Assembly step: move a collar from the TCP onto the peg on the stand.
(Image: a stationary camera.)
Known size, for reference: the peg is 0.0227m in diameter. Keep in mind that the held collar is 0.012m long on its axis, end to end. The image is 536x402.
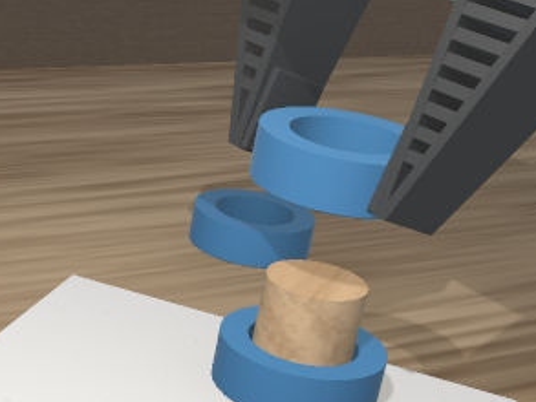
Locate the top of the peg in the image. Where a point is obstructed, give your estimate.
[317, 279]
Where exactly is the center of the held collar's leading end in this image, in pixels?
[336, 186]
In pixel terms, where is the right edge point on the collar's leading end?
[425, 204]
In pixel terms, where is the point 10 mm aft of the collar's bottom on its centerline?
[346, 142]
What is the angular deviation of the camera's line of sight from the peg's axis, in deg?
69 degrees
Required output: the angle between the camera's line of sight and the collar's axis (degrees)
73 degrees
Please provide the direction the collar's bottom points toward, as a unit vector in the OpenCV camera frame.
[-0.12, 0.88, 0.45]
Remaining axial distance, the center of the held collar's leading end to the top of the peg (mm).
21.4 mm
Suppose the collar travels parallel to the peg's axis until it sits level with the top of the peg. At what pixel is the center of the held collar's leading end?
[316, 278]
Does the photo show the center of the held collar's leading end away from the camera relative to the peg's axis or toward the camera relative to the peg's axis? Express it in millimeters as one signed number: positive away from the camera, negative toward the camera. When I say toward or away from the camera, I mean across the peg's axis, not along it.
+0.9
